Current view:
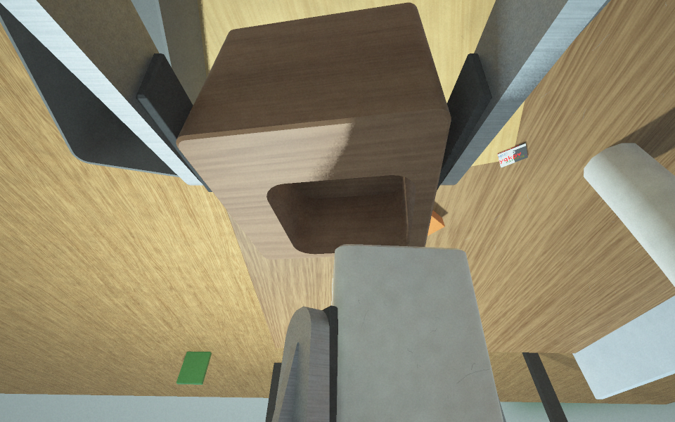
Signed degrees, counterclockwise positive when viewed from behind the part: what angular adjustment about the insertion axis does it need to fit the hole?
+11

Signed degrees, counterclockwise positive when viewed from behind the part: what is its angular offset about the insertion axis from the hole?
-11

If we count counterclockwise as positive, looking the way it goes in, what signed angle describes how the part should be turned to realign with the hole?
11°

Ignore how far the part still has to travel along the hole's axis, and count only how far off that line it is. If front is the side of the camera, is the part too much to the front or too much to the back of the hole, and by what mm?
Too much to the back, 7 mm.

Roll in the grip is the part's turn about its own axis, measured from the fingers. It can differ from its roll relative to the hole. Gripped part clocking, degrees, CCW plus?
+30°

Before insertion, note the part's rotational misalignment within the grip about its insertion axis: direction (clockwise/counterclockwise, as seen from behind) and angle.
Counterclockwise, 30°

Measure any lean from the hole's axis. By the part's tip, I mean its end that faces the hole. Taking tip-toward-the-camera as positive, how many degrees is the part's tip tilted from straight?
3 degrees

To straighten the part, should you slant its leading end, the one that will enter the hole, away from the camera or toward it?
away

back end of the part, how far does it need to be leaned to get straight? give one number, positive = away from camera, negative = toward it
-3°

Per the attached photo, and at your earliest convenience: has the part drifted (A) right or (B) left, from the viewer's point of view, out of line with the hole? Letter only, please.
A

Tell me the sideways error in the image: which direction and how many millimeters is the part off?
Right, 14 mm
